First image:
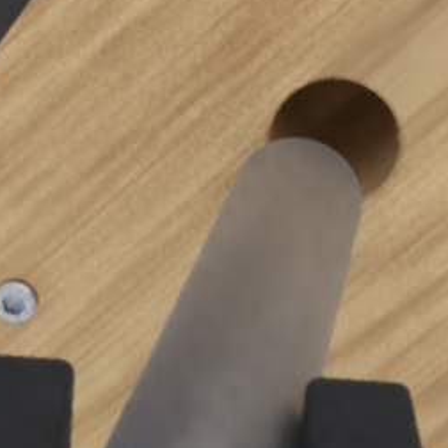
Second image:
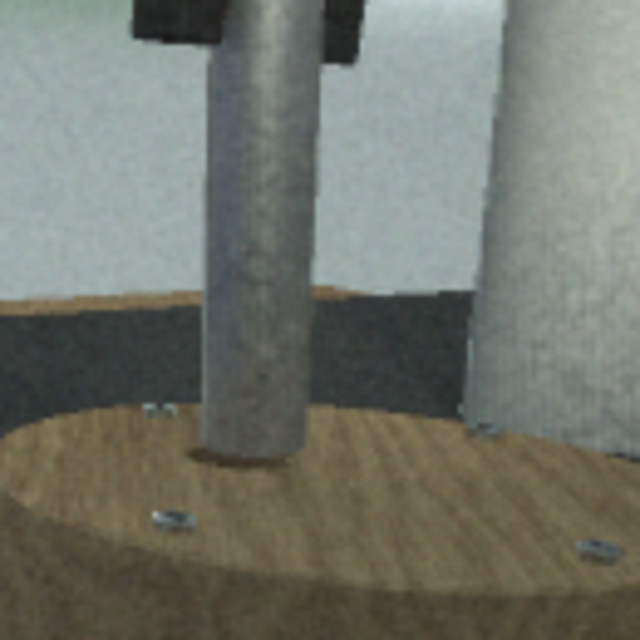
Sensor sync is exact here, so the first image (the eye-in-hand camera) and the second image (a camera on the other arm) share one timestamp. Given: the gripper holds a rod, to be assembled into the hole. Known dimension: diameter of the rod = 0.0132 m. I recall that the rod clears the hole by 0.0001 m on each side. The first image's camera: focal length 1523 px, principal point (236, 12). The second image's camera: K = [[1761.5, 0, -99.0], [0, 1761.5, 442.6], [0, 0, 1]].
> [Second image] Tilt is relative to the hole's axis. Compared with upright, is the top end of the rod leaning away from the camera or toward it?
toward
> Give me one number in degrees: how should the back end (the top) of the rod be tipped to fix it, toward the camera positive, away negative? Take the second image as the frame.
-4°
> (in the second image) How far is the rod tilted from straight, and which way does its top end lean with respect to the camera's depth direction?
4 degrees, top end toward the camera
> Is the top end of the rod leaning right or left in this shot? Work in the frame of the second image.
Left.
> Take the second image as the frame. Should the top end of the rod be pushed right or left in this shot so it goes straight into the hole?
Right.
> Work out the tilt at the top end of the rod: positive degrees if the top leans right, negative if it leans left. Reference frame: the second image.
-3°
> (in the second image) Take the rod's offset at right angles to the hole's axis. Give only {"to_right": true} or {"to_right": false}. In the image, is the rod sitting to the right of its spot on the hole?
{"to_right": true}
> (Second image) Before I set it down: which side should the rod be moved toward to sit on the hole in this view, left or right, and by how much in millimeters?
Left, 2 millimeters
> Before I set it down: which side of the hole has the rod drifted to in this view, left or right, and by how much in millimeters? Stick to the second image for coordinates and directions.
Right, 2 millimeters
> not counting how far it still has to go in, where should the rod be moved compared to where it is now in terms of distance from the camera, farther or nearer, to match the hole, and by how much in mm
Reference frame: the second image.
farther, 6 mm
